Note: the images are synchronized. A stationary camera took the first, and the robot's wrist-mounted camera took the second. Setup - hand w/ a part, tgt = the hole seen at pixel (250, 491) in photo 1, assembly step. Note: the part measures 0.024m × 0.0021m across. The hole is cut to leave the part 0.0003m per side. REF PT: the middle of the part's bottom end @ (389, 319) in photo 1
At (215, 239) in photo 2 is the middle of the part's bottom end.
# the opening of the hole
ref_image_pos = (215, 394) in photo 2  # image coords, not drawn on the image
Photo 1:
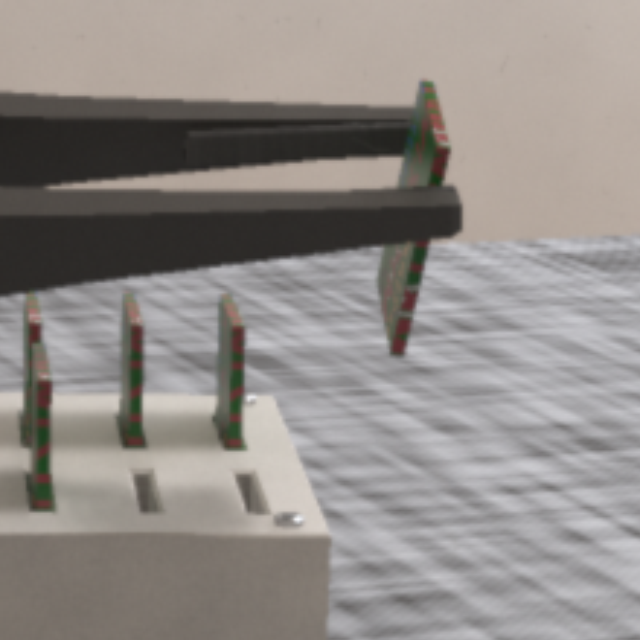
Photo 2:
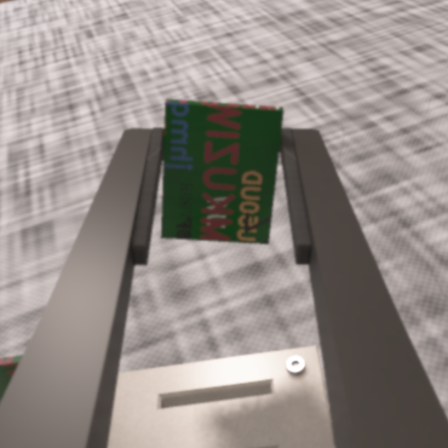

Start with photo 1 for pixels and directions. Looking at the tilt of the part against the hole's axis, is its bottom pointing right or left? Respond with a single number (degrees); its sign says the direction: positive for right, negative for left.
-9
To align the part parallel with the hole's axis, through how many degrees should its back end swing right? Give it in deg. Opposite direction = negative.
-9
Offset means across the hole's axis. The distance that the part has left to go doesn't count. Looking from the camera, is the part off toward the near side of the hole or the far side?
Near side
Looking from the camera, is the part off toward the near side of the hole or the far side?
Near side
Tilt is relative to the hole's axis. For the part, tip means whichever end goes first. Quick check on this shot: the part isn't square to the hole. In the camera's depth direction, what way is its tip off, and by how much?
Away from the camera, 13°
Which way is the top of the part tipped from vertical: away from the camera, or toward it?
toward
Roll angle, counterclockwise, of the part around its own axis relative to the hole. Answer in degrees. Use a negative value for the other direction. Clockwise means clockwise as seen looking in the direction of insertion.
-1
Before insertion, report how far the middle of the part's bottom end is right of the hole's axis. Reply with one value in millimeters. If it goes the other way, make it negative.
19
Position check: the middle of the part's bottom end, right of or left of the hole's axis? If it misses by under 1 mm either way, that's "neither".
right
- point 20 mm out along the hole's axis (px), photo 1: (254, 358)
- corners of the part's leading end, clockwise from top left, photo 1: (375, 282), (389, 284), (404, 357), (389, 355)
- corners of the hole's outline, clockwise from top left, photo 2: (160, 396), (270, 381), (271, 391), (159, 406)
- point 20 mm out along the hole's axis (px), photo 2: (197, 330)
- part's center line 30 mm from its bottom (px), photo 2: (224, 113)
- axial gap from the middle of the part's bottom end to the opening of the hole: 27 mm
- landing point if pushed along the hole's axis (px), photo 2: (235, 323)
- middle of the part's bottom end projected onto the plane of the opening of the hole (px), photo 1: (381, 500)
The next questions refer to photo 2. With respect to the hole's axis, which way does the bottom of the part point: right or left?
left
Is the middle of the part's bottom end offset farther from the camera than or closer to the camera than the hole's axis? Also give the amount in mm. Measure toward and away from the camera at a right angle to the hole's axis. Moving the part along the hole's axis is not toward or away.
farther, 18 mm
